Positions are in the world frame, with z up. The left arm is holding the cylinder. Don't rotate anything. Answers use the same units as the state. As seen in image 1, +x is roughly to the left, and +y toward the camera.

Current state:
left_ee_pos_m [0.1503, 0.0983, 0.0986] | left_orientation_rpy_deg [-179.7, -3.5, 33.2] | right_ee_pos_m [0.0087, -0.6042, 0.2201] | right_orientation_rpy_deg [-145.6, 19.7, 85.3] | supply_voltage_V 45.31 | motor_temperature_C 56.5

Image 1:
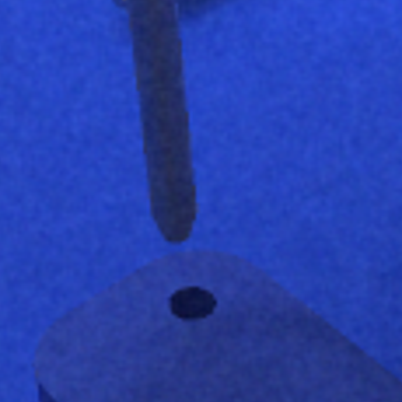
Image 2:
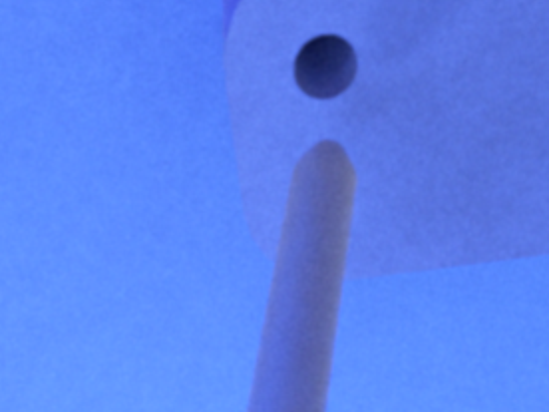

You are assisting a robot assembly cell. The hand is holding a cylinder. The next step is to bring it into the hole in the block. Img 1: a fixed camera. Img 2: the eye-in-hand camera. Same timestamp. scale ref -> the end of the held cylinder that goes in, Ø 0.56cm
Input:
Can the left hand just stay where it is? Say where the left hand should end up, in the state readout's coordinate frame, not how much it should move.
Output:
[0.1503, 0.0983, 0.0986]

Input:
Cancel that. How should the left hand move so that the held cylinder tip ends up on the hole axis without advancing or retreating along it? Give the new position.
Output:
[0.1489, 0.0980, 0.0986]
